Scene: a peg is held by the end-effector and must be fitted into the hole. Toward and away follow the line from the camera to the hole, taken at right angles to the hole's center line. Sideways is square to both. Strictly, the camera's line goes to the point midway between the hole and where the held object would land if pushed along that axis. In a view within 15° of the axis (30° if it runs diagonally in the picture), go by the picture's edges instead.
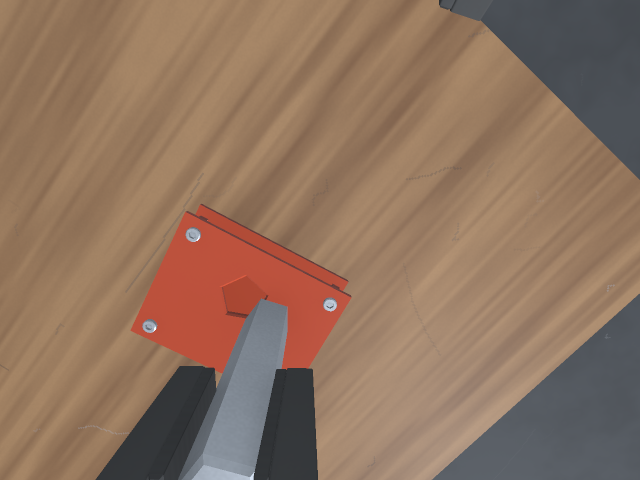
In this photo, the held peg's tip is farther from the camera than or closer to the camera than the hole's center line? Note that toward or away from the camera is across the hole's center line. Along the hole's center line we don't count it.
Farther

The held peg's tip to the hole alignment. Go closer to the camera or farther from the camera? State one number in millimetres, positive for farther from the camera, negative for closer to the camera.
-3

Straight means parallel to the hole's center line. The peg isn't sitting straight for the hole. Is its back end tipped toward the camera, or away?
Toward

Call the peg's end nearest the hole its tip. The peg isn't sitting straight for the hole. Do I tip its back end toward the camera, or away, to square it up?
Away

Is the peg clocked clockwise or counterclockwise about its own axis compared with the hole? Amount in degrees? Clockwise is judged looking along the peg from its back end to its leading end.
Counterclockwise, 28 deg

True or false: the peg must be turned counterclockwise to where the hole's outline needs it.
False

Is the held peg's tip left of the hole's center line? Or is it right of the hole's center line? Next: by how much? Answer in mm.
Right, 11 mm

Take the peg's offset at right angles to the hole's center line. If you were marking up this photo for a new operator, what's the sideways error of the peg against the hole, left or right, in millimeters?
Right, 11 mm

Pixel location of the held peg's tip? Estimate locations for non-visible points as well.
[269, 317]

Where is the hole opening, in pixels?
[242, 298]

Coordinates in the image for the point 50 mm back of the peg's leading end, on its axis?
[240, 417]

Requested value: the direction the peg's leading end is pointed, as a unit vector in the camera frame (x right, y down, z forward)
[-0.01, -0.23, 0.97]

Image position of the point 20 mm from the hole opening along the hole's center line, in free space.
[228, 326]

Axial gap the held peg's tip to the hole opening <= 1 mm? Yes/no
Yes

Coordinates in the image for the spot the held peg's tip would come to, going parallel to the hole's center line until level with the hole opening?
[269, 317]

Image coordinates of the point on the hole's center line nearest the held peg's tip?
[242, 298]
